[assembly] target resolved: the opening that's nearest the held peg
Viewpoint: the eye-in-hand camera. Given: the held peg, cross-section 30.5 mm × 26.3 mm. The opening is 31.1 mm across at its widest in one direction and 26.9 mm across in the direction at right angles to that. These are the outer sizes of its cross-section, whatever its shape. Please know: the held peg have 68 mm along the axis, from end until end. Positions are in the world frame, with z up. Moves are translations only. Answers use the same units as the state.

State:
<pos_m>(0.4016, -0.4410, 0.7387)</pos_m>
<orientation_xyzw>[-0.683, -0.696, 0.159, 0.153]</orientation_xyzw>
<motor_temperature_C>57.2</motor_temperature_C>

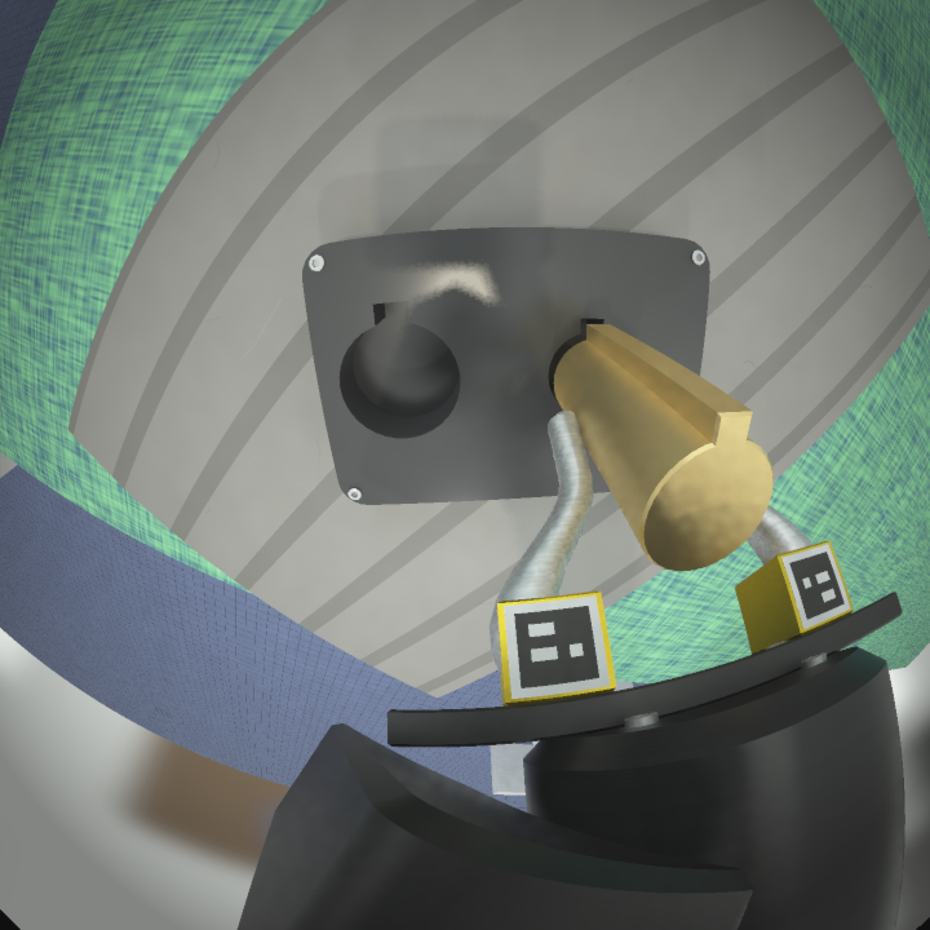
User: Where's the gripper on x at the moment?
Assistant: 0.4016
